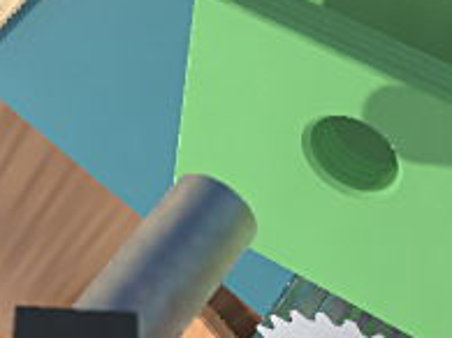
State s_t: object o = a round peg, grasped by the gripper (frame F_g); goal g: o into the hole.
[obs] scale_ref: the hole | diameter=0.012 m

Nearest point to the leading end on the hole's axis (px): (280, 254)
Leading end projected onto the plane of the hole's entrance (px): (289, 117)
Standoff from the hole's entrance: 17.9 mm
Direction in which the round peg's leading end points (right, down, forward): [0.55, -0.65, 0.53]
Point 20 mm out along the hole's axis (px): (271, 266)
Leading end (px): (215, 209)
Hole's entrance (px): (350, 158)
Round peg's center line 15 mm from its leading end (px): (144, 300)
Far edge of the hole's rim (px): (330, 181)
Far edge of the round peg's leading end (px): (201, 230)
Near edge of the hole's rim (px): (371, 132)
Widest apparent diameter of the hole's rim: 98 px
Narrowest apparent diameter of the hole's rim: 63 px
